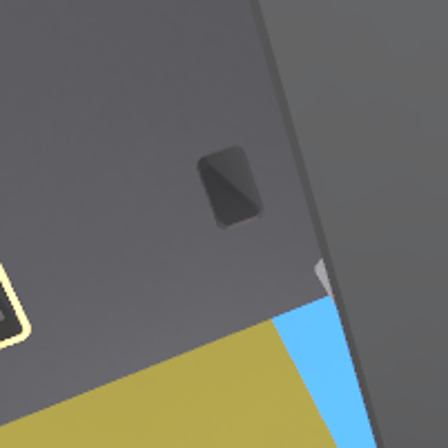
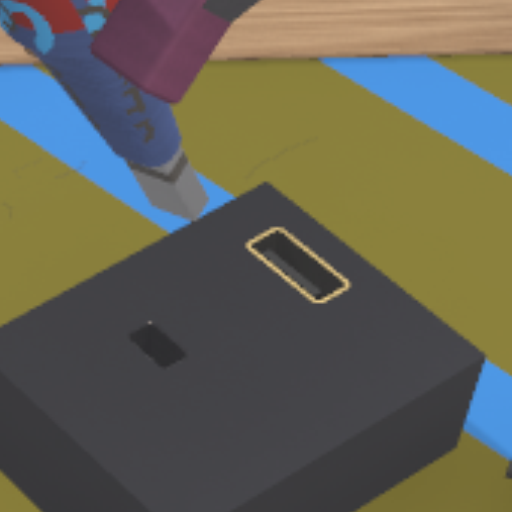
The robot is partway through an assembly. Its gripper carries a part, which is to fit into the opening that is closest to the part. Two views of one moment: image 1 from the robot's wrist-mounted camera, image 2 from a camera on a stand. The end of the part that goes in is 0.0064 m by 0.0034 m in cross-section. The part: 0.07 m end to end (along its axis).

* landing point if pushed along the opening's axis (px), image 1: (232, 187)
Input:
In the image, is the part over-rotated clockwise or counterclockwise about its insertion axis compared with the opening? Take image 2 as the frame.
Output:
counterclockwise
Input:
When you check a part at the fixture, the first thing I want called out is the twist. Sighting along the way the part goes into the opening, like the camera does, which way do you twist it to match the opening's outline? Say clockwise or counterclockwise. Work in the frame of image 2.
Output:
clockwise
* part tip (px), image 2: (180, 202)
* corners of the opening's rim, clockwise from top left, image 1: (196, 160), (239, 145), (263, 214), (221, 229)
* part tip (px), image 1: (339, 280)
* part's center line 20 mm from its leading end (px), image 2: (129, 111)
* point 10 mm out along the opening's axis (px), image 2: (167, 286)
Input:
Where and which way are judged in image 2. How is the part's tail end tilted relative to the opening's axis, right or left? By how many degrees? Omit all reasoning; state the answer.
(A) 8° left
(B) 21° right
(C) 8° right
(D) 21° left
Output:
D
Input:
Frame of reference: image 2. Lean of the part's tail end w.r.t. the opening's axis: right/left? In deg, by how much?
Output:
21° left
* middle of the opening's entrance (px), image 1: (230, 188)
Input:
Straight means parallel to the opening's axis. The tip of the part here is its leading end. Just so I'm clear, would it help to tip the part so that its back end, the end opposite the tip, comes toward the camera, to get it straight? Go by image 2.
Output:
No
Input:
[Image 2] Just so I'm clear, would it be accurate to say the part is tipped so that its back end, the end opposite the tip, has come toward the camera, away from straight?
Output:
Yes
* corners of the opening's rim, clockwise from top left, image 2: (126, 334), (151, 320), (189, 353), (164, 368)
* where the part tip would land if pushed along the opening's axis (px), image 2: (157, 344)
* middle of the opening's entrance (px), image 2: (157, 344)
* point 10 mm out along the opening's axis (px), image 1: (273, 225)
